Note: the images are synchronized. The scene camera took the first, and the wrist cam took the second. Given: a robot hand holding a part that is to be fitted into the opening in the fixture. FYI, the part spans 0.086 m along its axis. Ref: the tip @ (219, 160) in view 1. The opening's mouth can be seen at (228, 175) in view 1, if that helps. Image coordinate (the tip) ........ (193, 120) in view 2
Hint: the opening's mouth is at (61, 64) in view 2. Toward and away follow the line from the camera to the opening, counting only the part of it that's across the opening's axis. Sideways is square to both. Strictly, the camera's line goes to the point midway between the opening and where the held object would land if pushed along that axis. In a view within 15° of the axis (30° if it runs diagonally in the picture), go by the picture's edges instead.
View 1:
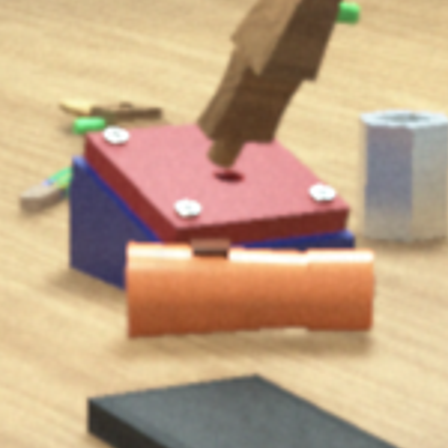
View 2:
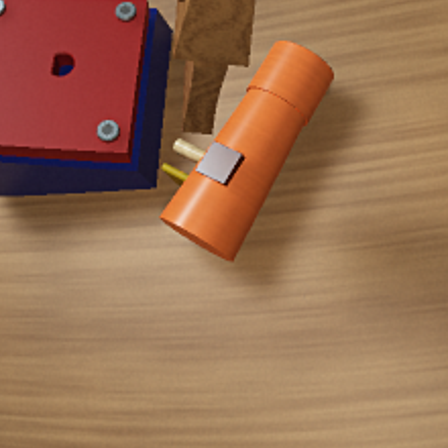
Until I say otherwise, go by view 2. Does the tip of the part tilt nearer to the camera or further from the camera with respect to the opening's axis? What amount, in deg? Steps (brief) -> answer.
Tip at (193, 120)
30 mm back along its center line: (213, 25)
If it were straight, that would be at (181, 48)
The difference has a component of 16.2 px further from the camera
At about 4.45 px/mm, that's 16.2 / 4.45 = 3.6 mm
Its tail end leans asin(3.6 / 30) = 7° that way, so its tip points nearer to the camera
Final answer: 7° nearer
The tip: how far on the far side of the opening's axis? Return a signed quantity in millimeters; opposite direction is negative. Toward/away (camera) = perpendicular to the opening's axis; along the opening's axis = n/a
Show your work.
View 2: tip at (193, 120), opening at (61, 64)
View 1: tip at (219, 160), opening at (228, 175)
Let g be the gap along the axis, d the offset away from view 2's camera, and s the offset to the right in view 2
s ≈ 26.9 mm
In view 2 it looks -22.6 mm out along the axis: 0.56 g + 0.82 d - 0.09 s = -22.6
In view 1 it looks 3.0 mm out along the axis: 0.9 g + 0.36 d - 0.25 s = 3.0
Solving: g = 28.4 mm, d = -44.0 mm
Final answer: -44.0
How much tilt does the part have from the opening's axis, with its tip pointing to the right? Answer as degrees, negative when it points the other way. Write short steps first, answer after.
Tip at (193, 120)
30 mm back along its center line: (213, 25)
If it were straight, that would be at (181, 48)
The difference has a component of 38.5 px to the right
At about 5.23 px/mm, that's 38.5 / 5.23 = 7.4 mm
Its tail end leans asin(7.4 / 30) = 14° that way, so its tip points to the left
Final answer: -14
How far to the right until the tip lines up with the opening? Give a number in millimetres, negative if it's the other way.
-26.9
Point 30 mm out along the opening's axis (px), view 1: (248, 66)
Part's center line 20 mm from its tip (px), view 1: (257, 89)
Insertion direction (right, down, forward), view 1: [-0.20, 0.93, 0.32]
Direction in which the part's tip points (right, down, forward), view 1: [-0.46, 0.83, 0.32]
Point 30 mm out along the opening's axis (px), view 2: (35, 0)
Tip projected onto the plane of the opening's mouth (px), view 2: (202, 170)
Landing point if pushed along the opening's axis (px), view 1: (200, 269)
